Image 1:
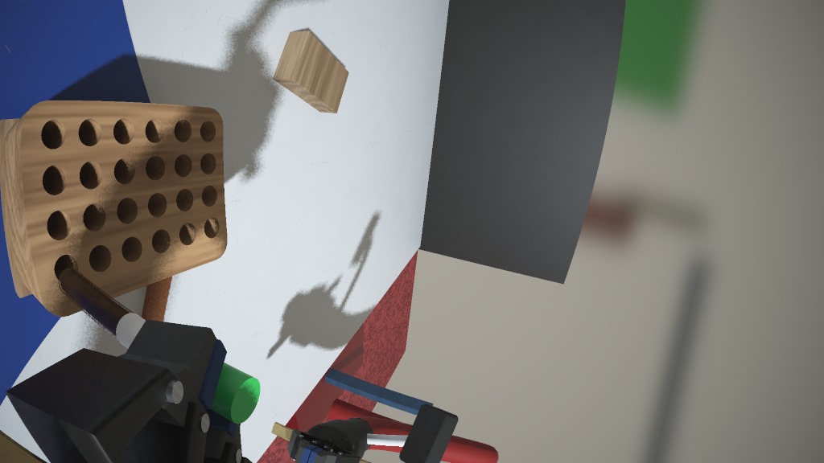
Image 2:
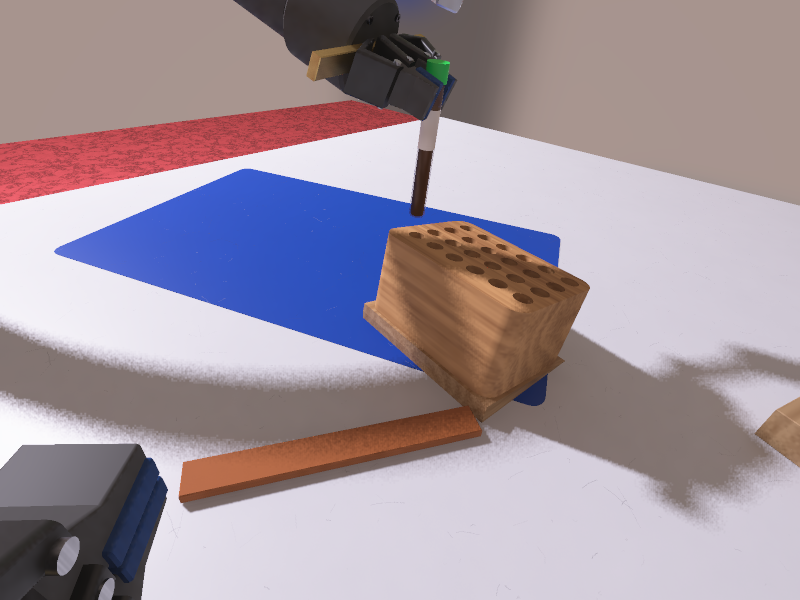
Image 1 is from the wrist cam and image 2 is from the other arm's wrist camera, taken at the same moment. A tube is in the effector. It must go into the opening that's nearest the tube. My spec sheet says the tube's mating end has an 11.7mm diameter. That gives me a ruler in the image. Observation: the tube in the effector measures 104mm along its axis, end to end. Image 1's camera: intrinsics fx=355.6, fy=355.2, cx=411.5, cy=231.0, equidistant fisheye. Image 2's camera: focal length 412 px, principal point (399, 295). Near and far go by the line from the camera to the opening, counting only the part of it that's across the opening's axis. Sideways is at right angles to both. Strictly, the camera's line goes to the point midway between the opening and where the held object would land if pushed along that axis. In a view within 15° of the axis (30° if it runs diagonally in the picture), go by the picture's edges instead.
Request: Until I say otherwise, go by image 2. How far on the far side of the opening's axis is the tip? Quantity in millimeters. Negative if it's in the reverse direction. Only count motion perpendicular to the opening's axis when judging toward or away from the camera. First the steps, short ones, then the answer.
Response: Image 2: tip at (416, 214), opening at (417, 235)
Image 1: tip at (68, 280), opening at (66, 269)
Let g be the gap along the axis, d the offset away from image 2's camera, and s the offset to the right in image 2
s ≈ -4.0 mm
In image 2 it looks 15.1 mm out along the axis: 0.94 g + 0.35 d = 15.1
In image 1 it looks 2.9 mm out along the axis: 0.34 g - 0.93 d + 0.1 s = 2.9
Solving: g = 15.3 mm, d = 2.0 mm
=> 2.0

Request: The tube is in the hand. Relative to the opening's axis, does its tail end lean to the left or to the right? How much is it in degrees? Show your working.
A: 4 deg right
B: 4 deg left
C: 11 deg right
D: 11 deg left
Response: Tip at (416, 214)
50 mm back along its center line: (425, 149)
If it were straight, that would be at (431, 147)
The difference has a component of 4.7 px to the left
At about 1.44 px/mm, that's 4.7 / 1.44 = 3.3 mm
Its tail end leans asin(3.3 / 50) = 4° that way, so its tip points to the right
=> B

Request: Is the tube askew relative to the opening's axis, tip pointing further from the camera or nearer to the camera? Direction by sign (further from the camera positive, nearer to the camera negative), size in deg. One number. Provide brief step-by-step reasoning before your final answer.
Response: If it were straight, the tube would be seen about 72° from end-on
It's seen about 62° from end-on
Its tail end leans 72 - 62 = 10° nearer to the camera, so its tip points further from the camera
=> 10

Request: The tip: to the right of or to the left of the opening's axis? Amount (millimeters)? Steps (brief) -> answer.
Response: Tip at (416, 214), opening at (417, 235)
Gap along the axis ≈ 15.3 mm
Pushed straight in, it lands at (412, 233)
Its miss has a component of 5.1 px to the left
Scale that way ≈ 1.28 px/mm
Offset = 5.1 / 1.28 = 4.0 mm
=> Left, 4.0 mm

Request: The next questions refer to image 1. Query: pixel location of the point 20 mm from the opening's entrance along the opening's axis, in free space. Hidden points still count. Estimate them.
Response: (79, 276)

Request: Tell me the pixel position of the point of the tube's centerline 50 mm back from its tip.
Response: (127, 327)

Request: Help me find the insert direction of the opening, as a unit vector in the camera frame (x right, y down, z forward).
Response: [-0.95, -0.08, 0.29]

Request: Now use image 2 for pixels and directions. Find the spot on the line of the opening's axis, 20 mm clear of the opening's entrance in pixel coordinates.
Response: (422, 210)

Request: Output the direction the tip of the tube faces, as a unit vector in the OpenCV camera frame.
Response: [-0.10, 0.77, 0.63]

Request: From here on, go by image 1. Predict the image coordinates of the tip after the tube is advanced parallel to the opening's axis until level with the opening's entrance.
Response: (59, 274)
